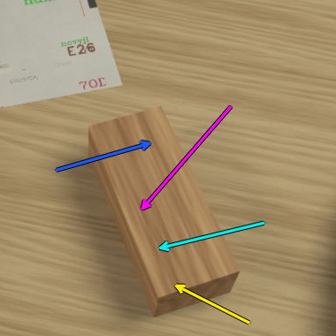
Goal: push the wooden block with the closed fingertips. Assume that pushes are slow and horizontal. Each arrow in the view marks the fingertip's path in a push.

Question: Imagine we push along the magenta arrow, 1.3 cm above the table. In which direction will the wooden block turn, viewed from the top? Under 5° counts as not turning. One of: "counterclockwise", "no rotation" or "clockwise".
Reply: counterclockwise
